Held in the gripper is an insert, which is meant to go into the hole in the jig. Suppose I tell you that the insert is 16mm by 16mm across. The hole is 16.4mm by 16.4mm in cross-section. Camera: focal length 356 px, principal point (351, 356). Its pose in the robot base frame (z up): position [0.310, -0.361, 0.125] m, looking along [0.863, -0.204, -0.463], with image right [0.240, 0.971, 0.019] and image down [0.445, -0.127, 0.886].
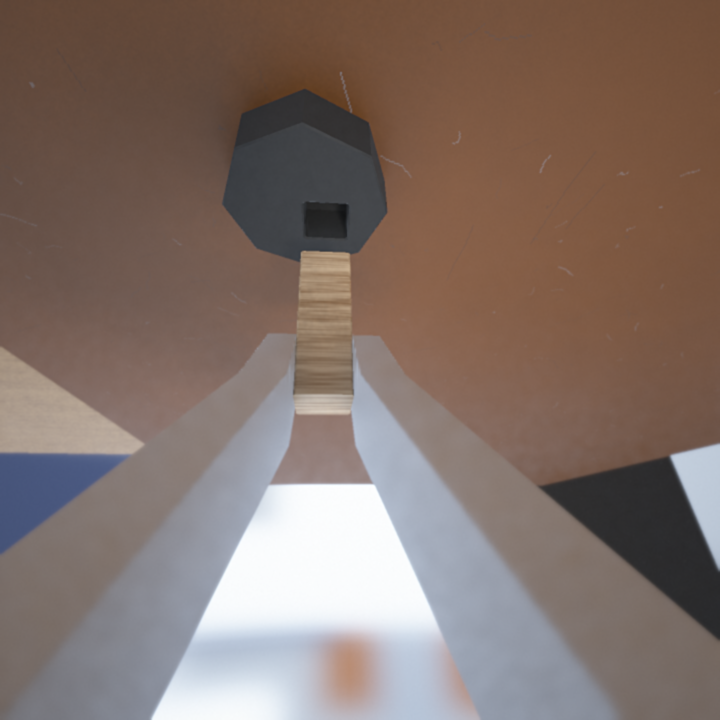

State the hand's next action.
It's lined up and straight, so guide it straight in.

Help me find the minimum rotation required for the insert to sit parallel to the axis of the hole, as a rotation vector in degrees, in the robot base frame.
[0, 0, 0]

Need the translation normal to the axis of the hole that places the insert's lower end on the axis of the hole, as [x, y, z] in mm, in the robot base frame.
[-0.1, 0.0, 0.0]

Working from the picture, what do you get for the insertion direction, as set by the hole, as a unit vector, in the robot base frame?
[0.00, 0.00, -1.00]

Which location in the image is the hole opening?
(326, 222)

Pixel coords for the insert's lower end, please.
(325, 268)

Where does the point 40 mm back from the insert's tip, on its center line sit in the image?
(323, 374)

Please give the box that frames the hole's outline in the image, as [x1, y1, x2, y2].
[302, 202, 349, 239]

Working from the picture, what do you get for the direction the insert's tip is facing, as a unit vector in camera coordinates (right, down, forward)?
[-0.02, -0.89, 0.46]

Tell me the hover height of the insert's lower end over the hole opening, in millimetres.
22 mm
